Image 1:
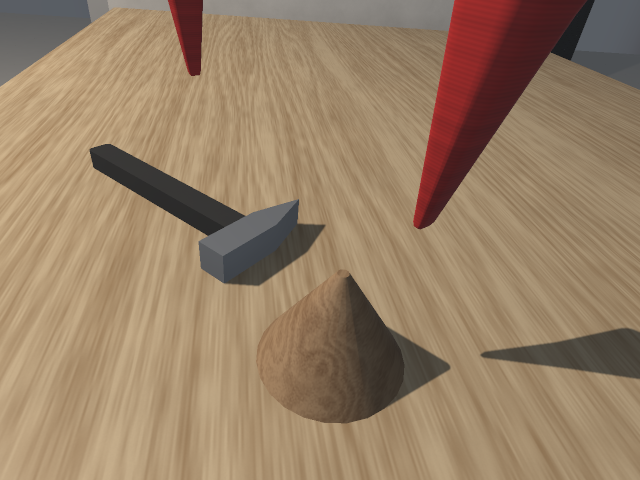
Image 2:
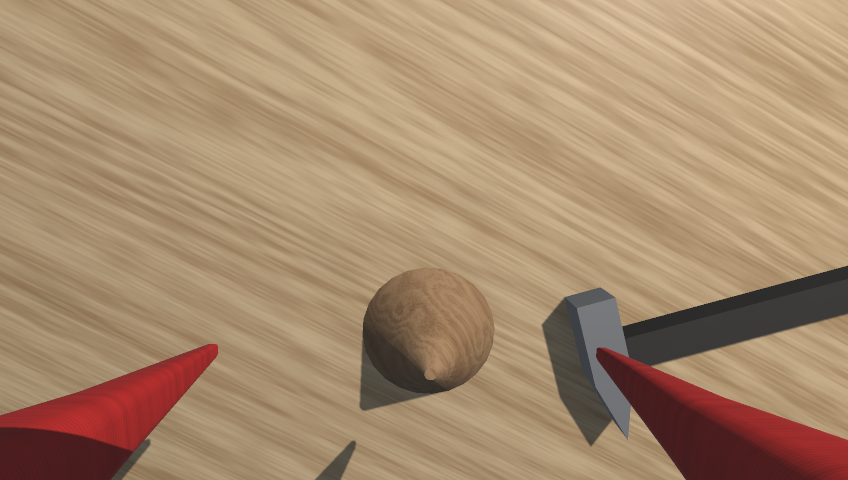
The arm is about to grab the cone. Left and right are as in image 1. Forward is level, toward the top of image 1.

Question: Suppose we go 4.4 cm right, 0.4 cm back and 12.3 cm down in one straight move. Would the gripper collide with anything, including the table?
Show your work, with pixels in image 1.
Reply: Path of the gripper's tip: (275, 128) to (366, 406)
Height above the table: 13.4 cm to 1.1 cm
After 11.7 cm, a finger hits the cone at (292, 308).
Answer: Yes
